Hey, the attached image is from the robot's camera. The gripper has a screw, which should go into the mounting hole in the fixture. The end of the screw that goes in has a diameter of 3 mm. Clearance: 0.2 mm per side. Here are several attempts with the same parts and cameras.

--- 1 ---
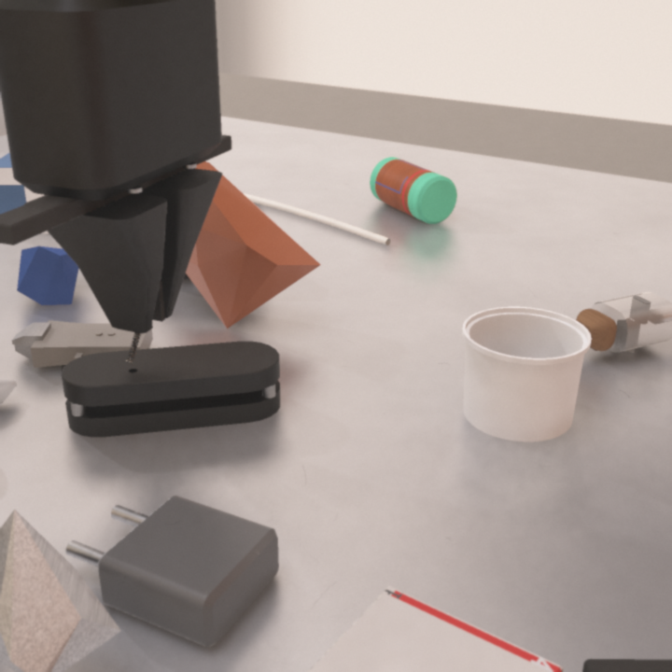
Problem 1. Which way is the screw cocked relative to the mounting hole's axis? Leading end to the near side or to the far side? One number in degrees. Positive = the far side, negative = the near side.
-27.1

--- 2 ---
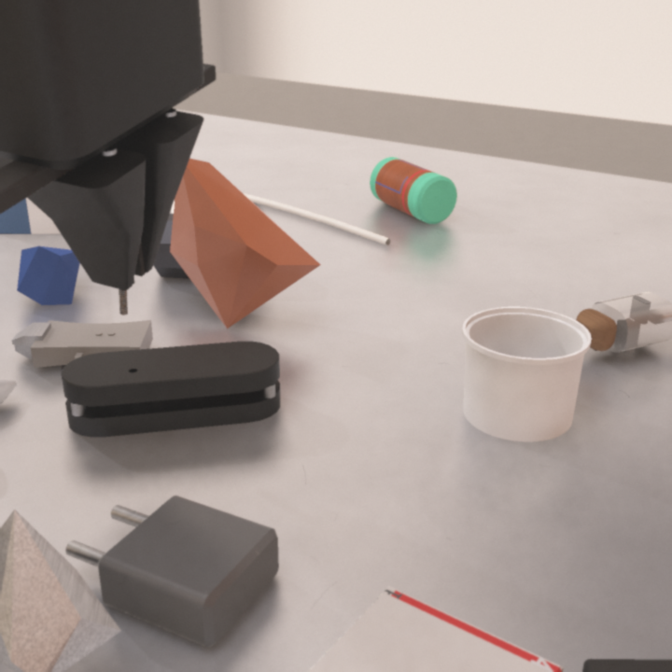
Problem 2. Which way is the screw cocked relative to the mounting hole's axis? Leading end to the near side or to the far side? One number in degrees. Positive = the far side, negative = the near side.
4.2

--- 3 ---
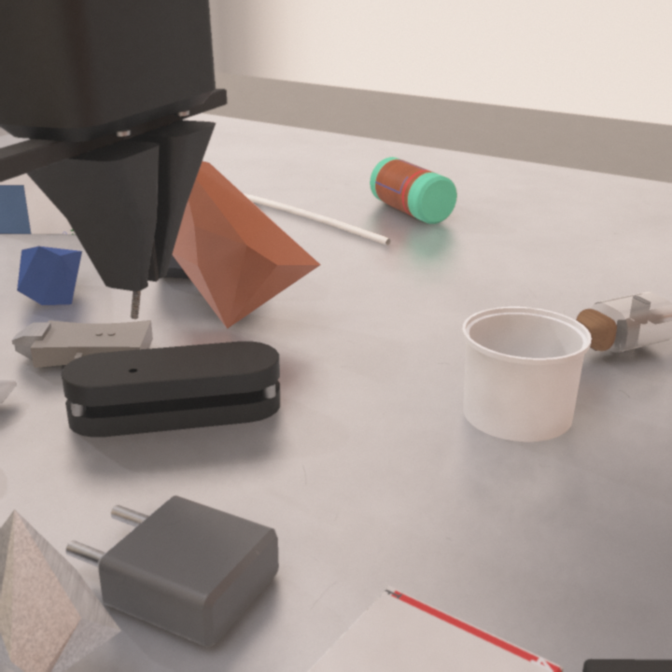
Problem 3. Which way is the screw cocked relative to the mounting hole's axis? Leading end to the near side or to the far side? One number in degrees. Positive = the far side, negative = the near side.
7.1

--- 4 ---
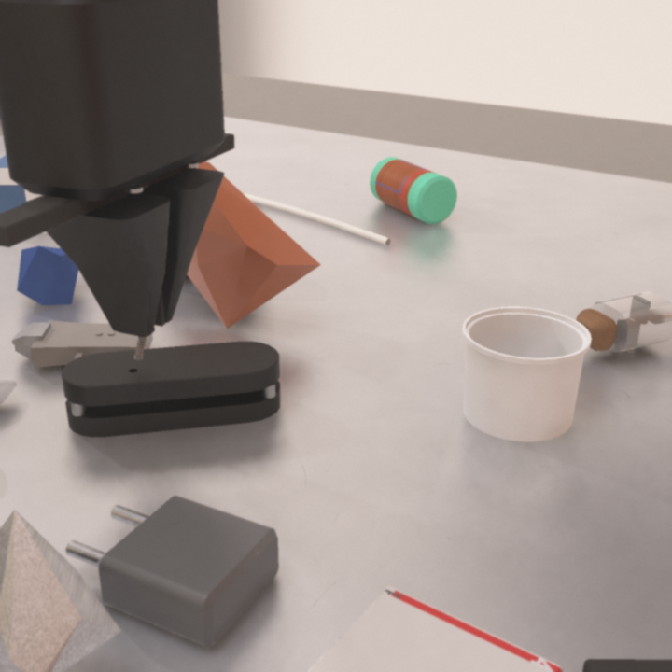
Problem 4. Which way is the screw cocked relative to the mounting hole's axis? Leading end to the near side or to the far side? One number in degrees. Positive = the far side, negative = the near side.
10.8

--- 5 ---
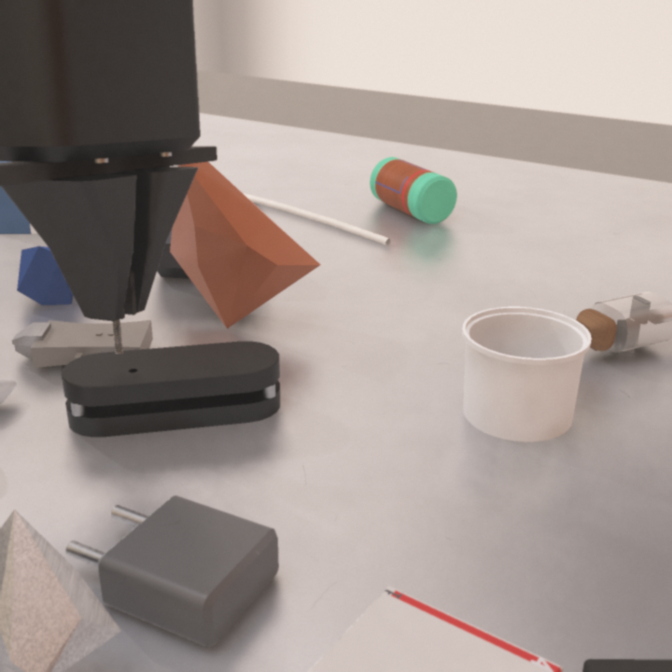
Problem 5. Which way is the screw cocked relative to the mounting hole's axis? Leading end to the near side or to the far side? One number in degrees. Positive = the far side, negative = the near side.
-10.2

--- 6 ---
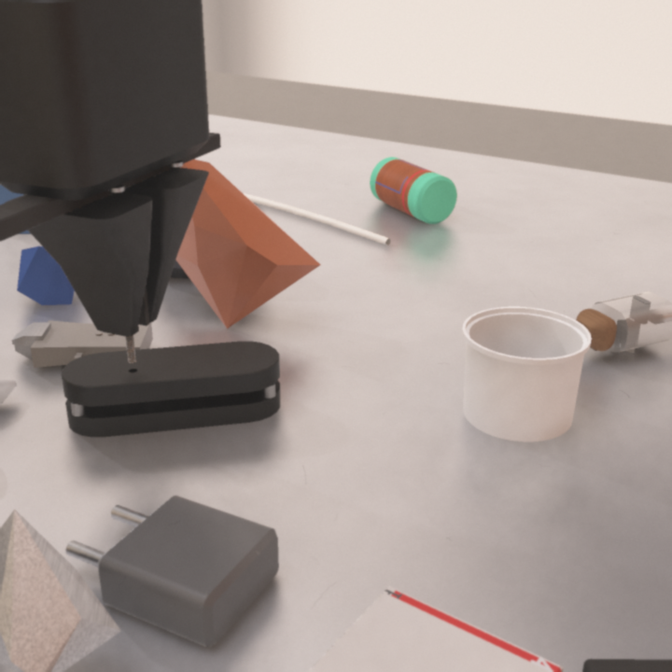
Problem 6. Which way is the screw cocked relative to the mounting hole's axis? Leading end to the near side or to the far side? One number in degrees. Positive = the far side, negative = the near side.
0.0

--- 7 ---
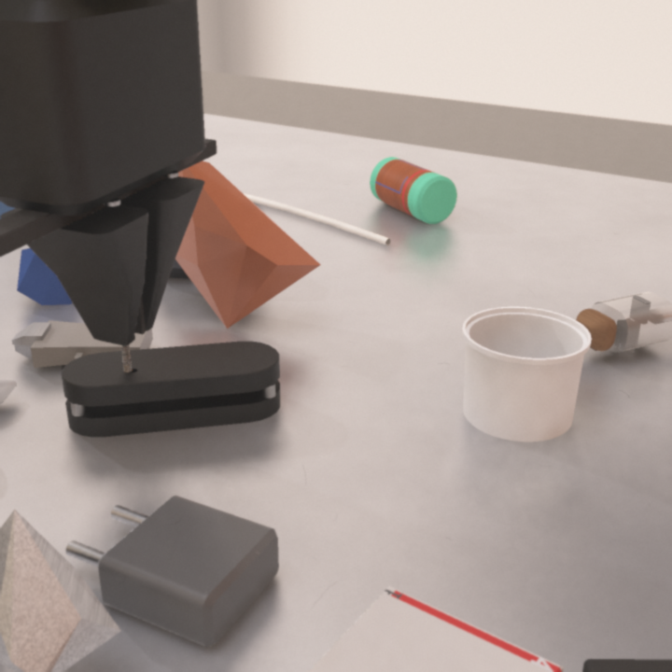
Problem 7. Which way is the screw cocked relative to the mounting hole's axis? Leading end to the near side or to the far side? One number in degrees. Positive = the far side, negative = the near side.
-2.9

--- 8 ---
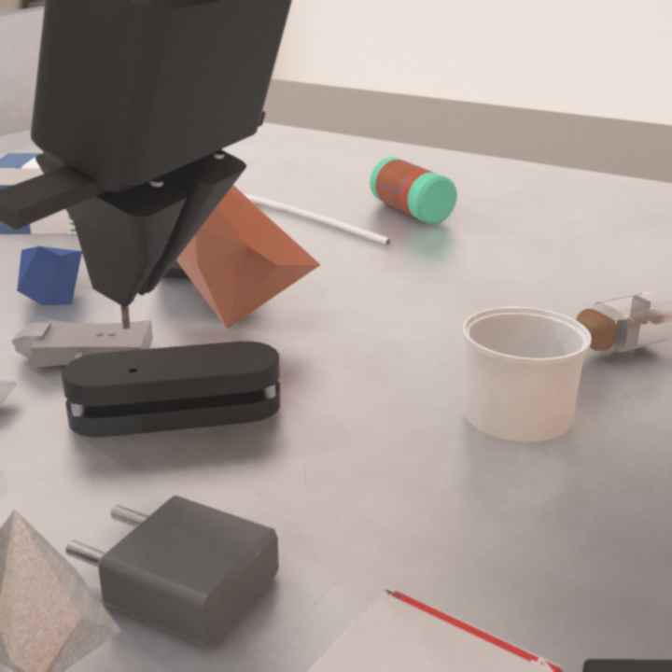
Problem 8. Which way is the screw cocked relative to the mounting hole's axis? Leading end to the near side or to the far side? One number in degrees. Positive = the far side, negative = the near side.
-1.5
